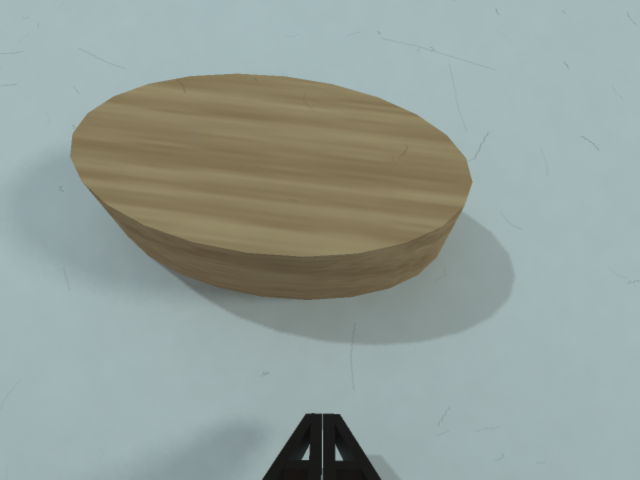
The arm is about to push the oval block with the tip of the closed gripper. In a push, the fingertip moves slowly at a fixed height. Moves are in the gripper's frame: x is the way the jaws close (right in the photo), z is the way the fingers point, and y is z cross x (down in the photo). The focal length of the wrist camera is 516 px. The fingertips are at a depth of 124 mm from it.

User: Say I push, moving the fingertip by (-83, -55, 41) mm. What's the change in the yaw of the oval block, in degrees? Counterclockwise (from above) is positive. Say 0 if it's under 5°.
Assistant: 0

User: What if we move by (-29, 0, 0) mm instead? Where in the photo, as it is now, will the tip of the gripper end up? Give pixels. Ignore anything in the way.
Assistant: (204, 420)
